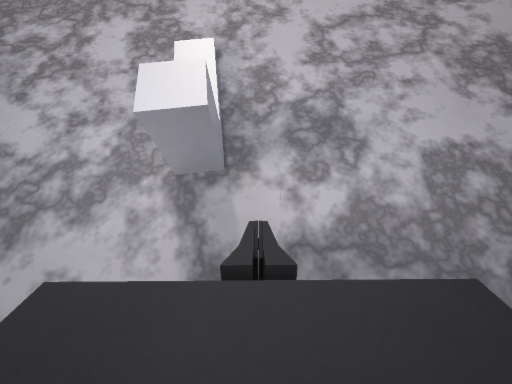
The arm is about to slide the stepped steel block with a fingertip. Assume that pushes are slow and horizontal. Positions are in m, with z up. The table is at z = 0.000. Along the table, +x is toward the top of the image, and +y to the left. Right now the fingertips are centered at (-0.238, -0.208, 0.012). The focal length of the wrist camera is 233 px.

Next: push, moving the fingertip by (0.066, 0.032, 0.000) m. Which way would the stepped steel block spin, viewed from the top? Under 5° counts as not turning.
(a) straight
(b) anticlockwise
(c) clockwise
a
